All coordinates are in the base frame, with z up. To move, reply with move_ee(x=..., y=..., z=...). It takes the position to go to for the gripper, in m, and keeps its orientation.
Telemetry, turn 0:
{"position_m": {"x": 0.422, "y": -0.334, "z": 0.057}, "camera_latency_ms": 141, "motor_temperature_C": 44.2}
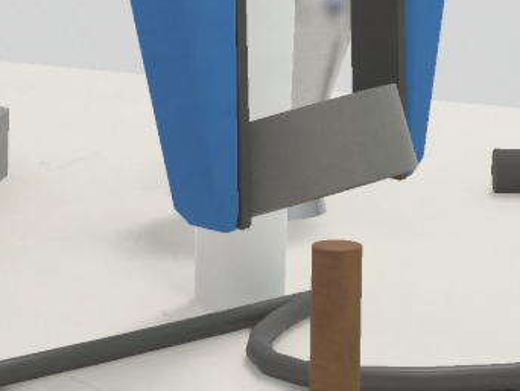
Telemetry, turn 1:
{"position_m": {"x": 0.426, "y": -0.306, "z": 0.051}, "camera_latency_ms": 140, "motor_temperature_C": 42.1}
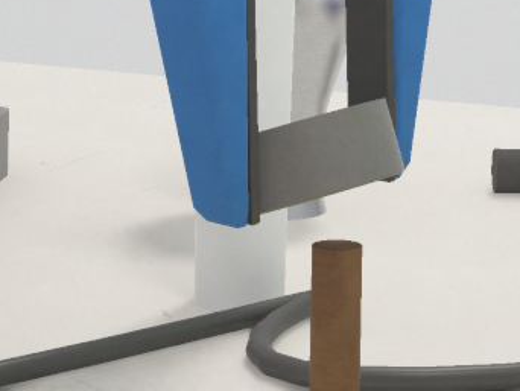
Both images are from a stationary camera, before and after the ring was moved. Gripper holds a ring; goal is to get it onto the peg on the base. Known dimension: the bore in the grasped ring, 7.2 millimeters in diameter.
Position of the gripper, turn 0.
{"x": 0.422, "y": -0.334, "z": 0.057}

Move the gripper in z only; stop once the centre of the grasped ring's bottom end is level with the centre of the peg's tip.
move_ee(x=0.426, y=-0.306, z=0.044)

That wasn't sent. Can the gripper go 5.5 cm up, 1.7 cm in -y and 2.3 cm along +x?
move_ee(x=0.449, y=-0.323, z=0.106)

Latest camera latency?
140 ms
